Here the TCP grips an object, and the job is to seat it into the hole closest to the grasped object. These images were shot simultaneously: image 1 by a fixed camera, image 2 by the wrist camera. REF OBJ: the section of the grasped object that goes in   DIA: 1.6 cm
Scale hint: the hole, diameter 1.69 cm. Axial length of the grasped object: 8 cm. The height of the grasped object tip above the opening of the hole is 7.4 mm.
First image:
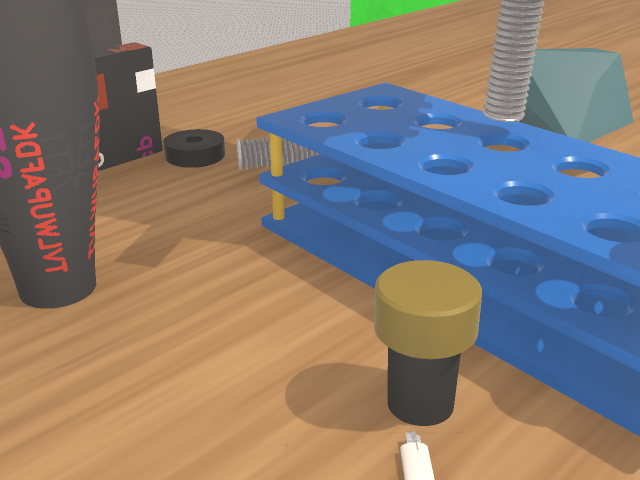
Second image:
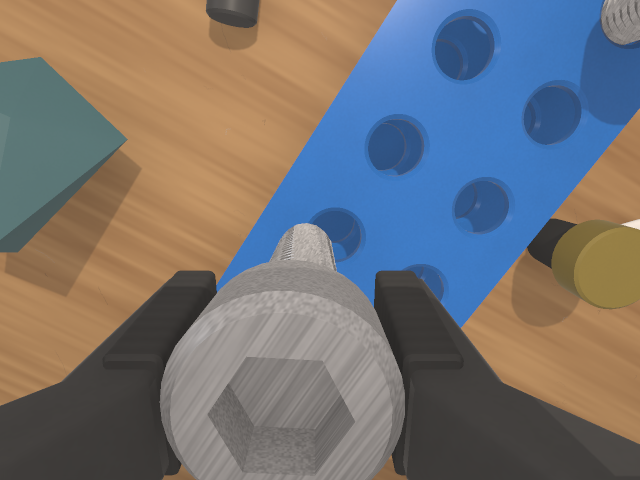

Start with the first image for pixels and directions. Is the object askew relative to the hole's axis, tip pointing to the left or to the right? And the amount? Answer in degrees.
3.2° left
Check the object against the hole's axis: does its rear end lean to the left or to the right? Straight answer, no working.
Right
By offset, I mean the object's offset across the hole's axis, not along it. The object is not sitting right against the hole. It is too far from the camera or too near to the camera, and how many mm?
Too far from the camera, by 9.1 mm.
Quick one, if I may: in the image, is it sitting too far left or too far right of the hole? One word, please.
left
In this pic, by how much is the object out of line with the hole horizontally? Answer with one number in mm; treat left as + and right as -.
+1.3 mm
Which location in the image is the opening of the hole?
[503, 142]
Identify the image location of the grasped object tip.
[503, 115]
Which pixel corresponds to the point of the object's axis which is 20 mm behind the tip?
[511, 64]
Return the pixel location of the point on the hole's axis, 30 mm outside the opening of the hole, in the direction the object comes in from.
[512, 63]
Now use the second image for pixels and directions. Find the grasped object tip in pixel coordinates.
[305, 249]
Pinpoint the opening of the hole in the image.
[335, 238]
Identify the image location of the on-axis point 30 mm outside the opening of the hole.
[339, 267]
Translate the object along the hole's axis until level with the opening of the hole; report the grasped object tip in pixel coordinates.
[306, 242]
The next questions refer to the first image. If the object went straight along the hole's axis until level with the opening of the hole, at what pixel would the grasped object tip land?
[501, 133]
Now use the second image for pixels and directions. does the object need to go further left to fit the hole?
no
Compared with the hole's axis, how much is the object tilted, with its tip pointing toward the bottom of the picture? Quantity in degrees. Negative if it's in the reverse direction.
+3.2
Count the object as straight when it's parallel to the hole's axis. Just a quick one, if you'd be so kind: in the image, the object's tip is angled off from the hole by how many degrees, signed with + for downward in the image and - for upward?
+3.2°
